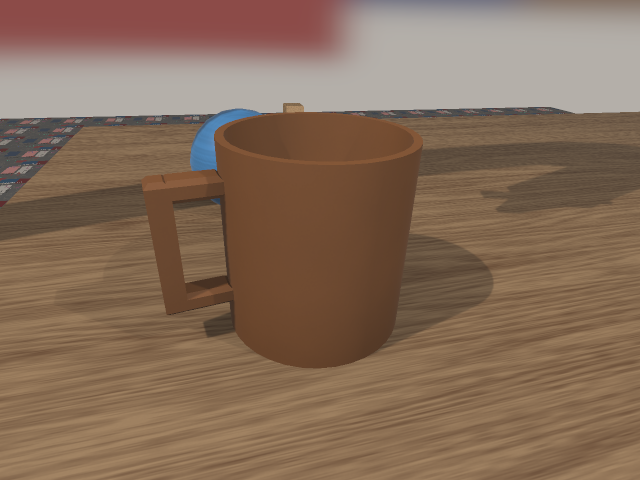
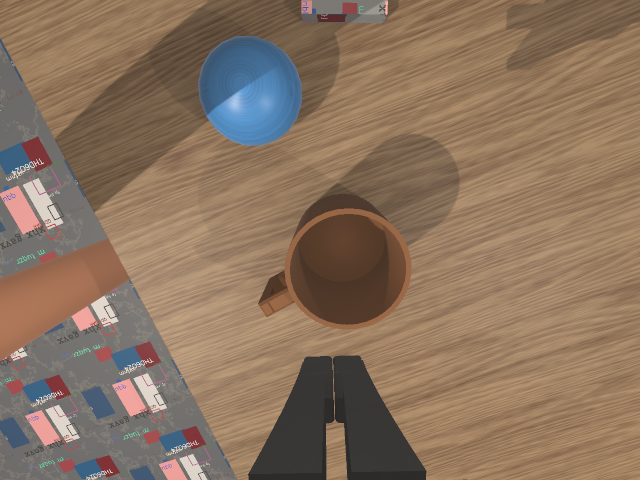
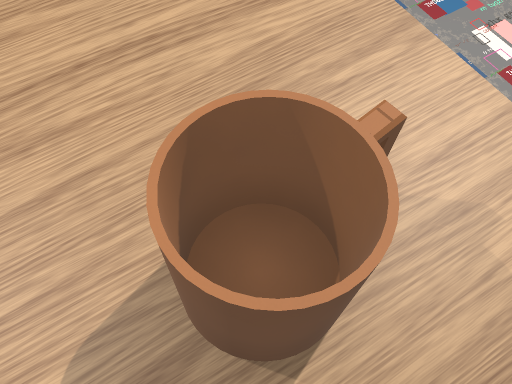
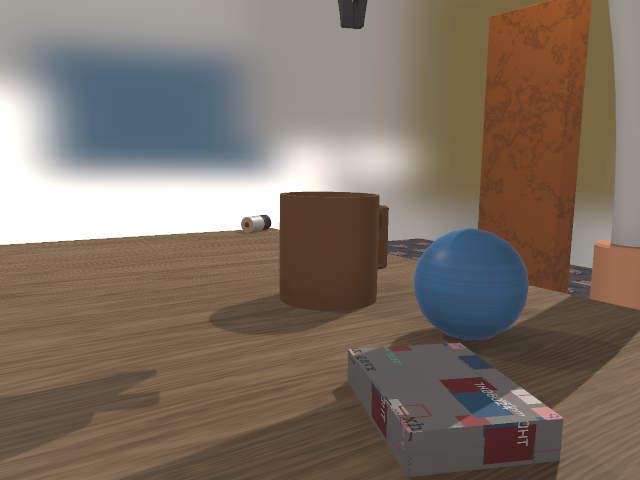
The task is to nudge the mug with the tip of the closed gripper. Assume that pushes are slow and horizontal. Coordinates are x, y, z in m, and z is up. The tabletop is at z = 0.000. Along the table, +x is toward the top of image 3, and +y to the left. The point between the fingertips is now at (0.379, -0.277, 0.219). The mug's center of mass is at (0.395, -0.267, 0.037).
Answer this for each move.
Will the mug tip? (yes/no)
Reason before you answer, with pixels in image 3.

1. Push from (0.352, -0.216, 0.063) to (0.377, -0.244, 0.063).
Center of mass: (276, 236)
Path: (132, 322) to (220, 253)
The push is 0.063 m up, and the edge of the base is 0.035 m past the center of mass.
Tipping takes table friction over about 0.6, and most tables have less.
Answer: no
